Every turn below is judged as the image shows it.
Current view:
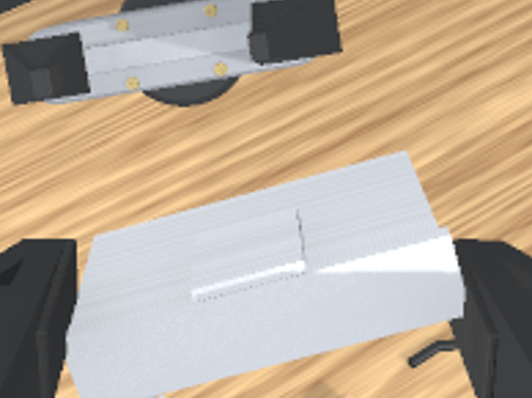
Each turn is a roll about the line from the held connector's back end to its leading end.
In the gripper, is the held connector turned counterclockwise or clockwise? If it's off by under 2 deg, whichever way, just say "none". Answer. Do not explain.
counterclockwise
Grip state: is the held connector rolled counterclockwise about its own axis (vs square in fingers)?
yes
